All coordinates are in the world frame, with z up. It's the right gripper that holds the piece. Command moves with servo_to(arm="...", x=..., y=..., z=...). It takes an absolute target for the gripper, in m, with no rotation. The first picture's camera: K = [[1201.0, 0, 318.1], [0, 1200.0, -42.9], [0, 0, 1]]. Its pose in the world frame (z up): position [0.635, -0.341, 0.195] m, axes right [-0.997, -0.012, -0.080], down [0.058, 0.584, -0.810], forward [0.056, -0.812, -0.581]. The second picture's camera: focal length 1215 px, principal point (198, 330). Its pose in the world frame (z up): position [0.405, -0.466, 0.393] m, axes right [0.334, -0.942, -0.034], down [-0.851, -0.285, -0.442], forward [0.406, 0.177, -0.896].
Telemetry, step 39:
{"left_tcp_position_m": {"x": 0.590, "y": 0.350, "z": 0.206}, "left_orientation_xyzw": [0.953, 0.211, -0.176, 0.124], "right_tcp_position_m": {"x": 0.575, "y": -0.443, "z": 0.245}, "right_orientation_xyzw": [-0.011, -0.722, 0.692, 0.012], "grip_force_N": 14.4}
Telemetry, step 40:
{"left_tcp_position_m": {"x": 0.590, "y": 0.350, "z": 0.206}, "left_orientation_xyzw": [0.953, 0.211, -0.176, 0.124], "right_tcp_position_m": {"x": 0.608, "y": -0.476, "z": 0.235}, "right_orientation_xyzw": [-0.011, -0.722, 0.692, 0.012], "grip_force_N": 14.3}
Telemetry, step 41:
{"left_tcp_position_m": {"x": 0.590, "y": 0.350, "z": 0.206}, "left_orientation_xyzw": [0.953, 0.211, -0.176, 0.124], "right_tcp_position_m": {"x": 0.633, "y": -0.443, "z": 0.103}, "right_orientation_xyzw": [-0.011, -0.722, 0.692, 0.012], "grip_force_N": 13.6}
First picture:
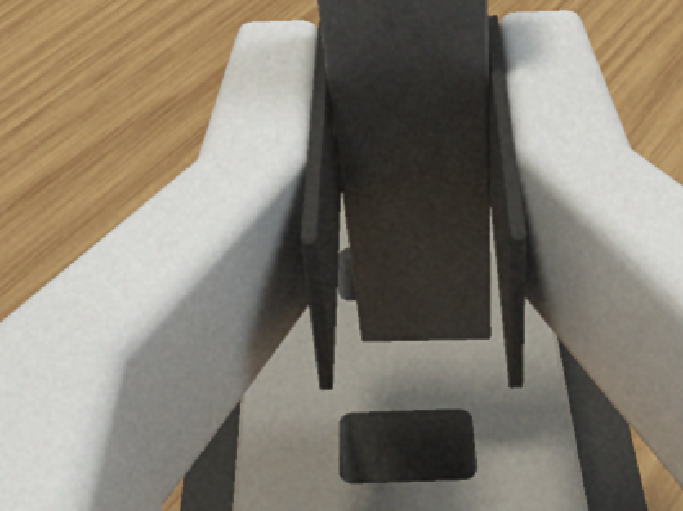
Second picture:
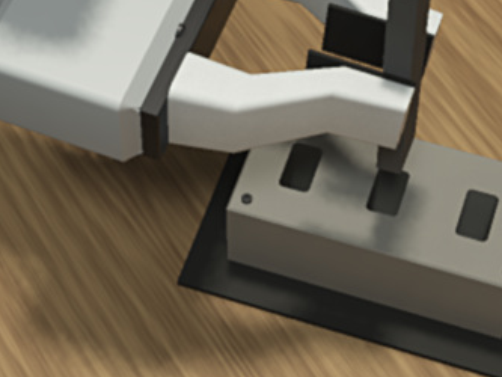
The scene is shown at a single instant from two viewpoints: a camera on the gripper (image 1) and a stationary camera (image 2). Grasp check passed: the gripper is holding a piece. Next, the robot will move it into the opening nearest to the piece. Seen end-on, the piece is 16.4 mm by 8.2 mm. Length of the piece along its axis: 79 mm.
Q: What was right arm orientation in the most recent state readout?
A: [-0.011, -0.722, 0.692, 0.012]
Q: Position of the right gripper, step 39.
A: {"x": 0.575, "y": -0.443, "z": 0.245}
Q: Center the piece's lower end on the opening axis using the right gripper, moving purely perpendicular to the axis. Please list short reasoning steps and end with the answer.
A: Now at {"x": 0.633, "y": -0.443, "z": 0.103}
Move by {"x": 0.003, "y": 0.000, "z": 0.000}
x: 0.633 + 0.003 = 0.636
y: -0.443 + 0.000 = -0.443
z: 0.103 + 0.000 = 0.103
Answer: servo_to(arm="right", x=0.636, y=-0.443, z=0.103)
